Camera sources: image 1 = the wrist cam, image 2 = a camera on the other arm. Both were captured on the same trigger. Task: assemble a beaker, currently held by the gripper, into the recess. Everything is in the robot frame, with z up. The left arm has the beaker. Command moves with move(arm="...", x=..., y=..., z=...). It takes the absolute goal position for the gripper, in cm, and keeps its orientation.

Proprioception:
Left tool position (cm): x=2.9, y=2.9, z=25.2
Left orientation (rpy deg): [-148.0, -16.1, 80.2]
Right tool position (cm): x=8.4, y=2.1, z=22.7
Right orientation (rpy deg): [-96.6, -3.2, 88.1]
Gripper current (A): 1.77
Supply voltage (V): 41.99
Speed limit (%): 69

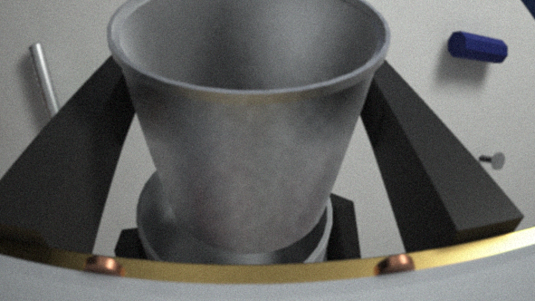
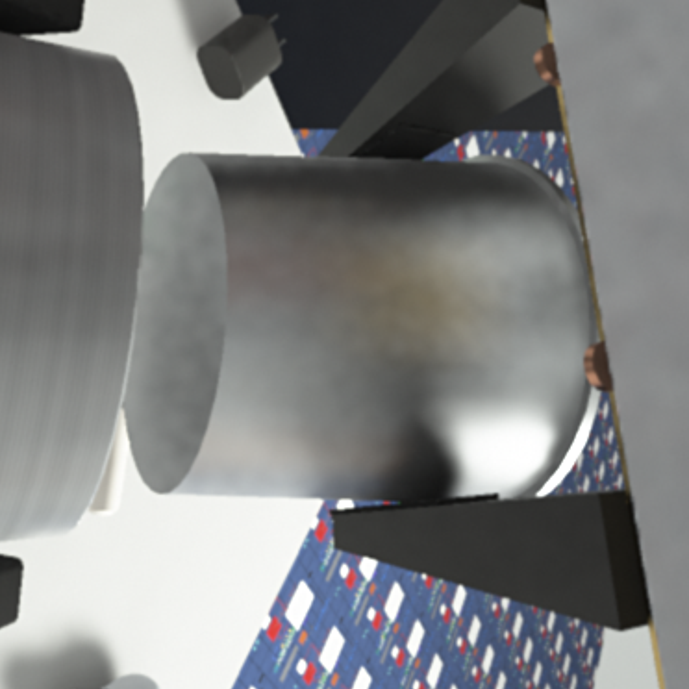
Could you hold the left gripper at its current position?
move(arm="left", x=2.9, y=2.9, z=25.2)
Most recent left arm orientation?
[-148.0, -16.1, 80.2]
